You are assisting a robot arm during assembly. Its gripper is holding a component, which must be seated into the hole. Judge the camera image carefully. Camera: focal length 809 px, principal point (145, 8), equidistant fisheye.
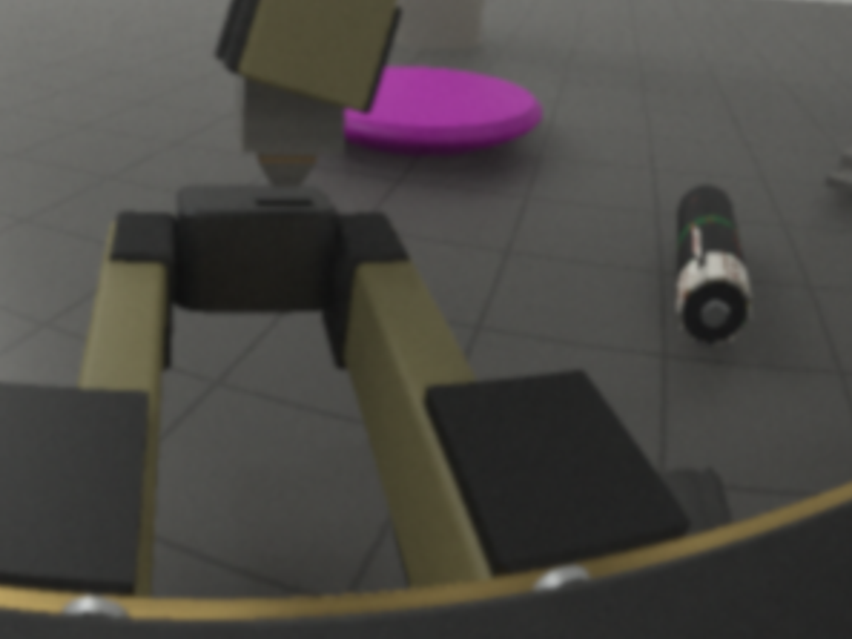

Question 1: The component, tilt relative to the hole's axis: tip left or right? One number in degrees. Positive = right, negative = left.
0
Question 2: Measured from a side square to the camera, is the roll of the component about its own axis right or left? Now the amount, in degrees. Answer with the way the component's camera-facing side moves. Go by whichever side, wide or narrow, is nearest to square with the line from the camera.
9° right
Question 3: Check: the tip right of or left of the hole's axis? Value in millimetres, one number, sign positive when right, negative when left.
0
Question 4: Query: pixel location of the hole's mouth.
(284, 202)
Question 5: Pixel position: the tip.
(285, 186)
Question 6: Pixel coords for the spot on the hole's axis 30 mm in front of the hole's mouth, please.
(290, 6)
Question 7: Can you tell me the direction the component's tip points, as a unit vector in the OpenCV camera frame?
[-0.02, 1.00, 0.00]
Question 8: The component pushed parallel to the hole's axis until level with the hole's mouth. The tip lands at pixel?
(284, 202)
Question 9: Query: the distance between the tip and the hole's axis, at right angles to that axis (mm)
0
